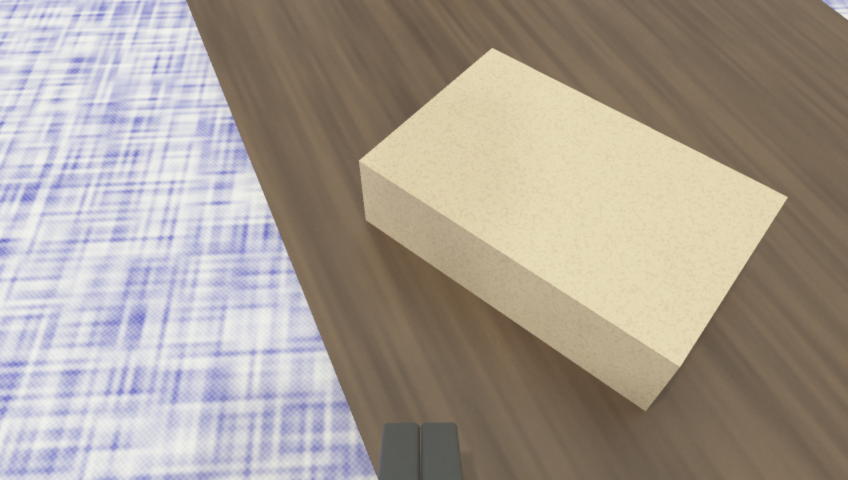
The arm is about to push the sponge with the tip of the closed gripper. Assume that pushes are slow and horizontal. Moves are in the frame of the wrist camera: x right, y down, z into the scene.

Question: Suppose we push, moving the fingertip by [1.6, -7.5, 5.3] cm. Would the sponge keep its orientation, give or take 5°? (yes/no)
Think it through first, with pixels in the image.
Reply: The push goes from [420, 463] to [476, 143].
In the image, it goes mostly up.
The center of mass is at [560, 209]. Projected to the push's height, it's at [565, 189].
The push's line passes left of the center of mass.
Pushing up, left of the center of mass, turns it clockwise.
Answer: no

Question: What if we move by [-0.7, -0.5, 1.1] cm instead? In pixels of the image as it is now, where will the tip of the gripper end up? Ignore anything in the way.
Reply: [389, 424]

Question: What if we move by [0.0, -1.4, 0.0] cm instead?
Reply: [420, 397]

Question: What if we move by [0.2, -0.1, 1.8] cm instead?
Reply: [429, 435]

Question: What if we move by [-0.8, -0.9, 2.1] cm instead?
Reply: [389, 395]

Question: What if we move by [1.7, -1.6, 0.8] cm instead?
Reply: [495, 377]

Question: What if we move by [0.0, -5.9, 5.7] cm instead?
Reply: [421, 198]
